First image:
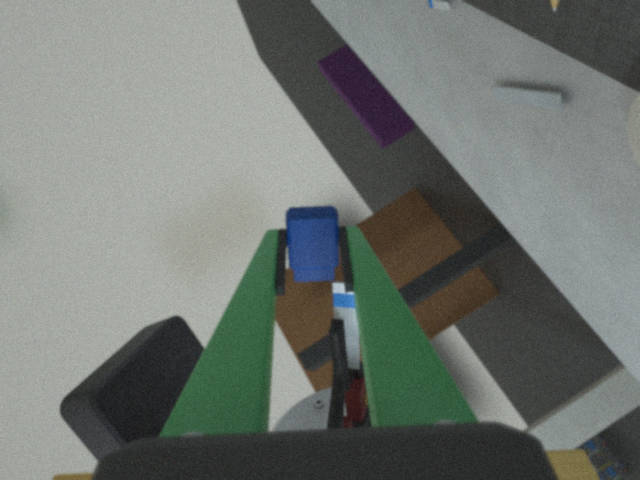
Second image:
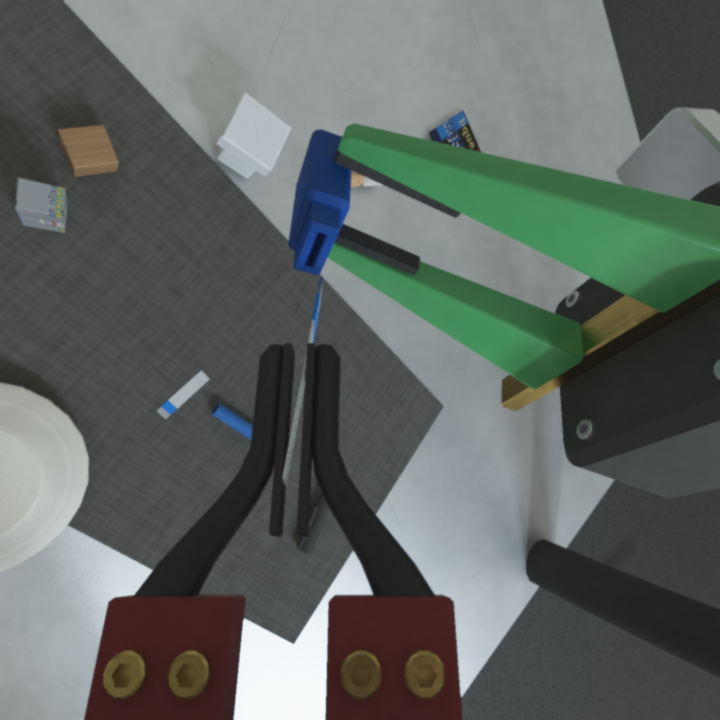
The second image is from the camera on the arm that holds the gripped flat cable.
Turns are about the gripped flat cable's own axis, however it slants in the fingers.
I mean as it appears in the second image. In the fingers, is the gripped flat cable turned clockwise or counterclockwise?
Clockwise
